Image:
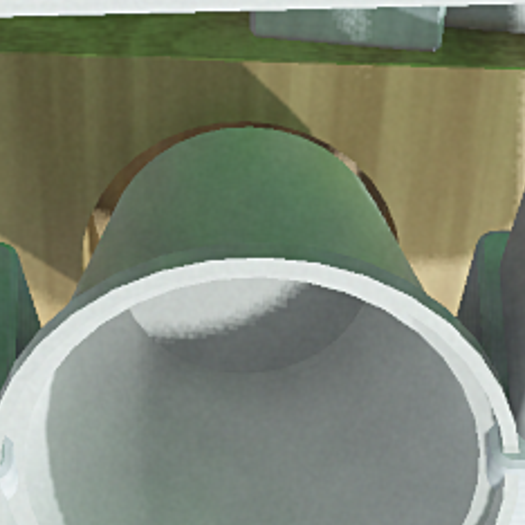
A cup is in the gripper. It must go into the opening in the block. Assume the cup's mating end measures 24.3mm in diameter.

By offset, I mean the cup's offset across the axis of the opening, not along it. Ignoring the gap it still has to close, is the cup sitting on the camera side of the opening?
Yes

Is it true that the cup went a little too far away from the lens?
No

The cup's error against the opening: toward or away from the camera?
Toward
